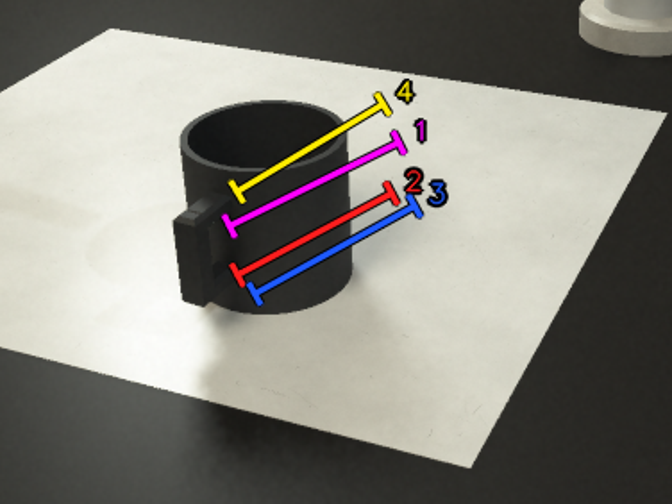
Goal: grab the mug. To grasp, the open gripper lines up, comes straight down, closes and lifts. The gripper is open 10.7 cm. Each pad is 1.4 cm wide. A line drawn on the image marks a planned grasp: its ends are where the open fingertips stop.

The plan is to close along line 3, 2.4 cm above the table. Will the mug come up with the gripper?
No.
